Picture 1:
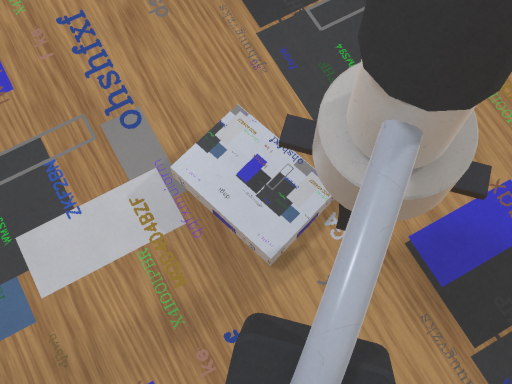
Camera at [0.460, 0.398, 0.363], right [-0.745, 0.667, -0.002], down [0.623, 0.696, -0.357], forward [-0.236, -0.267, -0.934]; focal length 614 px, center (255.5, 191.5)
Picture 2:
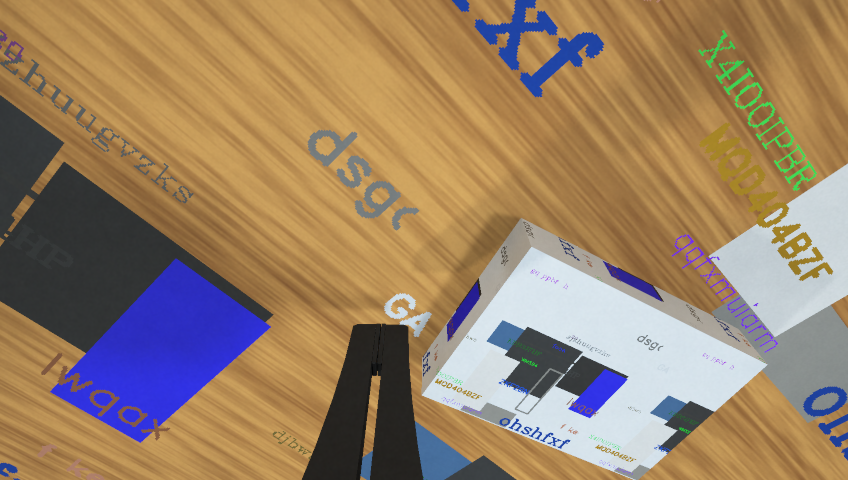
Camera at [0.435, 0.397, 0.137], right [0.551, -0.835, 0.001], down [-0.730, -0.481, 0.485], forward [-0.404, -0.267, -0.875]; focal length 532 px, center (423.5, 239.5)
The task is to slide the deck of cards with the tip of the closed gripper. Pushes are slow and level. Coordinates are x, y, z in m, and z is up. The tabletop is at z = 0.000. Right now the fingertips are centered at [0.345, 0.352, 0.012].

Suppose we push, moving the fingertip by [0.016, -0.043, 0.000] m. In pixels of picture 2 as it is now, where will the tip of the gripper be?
[528, 357]

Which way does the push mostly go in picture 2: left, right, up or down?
right

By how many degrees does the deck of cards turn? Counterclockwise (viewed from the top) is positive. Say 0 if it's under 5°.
0
